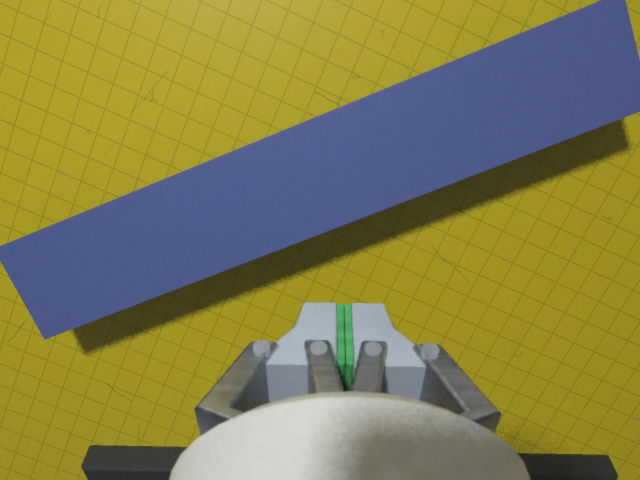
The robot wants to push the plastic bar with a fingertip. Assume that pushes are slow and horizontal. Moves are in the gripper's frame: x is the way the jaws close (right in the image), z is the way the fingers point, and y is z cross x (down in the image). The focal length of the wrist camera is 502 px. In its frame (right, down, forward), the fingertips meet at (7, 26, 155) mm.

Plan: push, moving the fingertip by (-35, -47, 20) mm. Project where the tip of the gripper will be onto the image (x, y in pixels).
(225, 156)

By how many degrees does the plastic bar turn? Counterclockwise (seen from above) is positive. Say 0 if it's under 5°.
-24
